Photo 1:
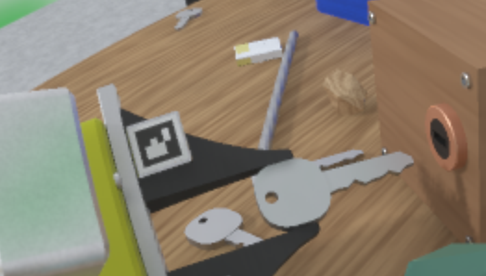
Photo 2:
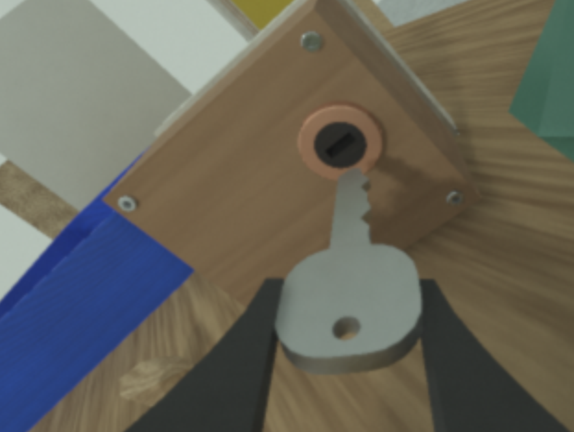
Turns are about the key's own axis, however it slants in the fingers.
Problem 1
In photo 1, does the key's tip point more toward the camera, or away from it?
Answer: Away

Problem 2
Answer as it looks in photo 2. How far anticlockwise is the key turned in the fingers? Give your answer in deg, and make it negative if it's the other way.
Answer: 10

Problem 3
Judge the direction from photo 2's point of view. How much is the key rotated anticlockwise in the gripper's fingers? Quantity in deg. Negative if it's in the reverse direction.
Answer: 10
